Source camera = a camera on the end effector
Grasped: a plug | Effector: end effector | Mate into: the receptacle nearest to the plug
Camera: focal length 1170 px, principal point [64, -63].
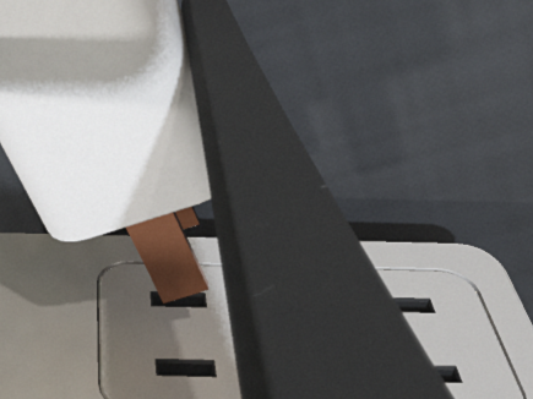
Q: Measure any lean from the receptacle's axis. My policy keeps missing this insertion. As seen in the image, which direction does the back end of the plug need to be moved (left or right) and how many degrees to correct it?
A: Right, 23 degrees
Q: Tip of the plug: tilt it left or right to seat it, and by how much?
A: Left by 23°
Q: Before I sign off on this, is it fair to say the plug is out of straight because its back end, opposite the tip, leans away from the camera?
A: No
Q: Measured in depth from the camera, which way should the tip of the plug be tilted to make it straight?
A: Toward the camera
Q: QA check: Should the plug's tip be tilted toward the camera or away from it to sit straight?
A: The tip should be tilted 6° toward the camera.
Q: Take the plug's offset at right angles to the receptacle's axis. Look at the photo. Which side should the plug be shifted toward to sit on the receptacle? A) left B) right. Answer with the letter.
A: B
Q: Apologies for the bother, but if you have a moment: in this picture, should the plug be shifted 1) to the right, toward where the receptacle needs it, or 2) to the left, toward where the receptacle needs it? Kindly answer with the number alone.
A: 1
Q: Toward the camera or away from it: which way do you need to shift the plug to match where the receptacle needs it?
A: Toward
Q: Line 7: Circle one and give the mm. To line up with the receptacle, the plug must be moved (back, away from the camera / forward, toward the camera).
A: Forward, toward the camera, 5.0 mm
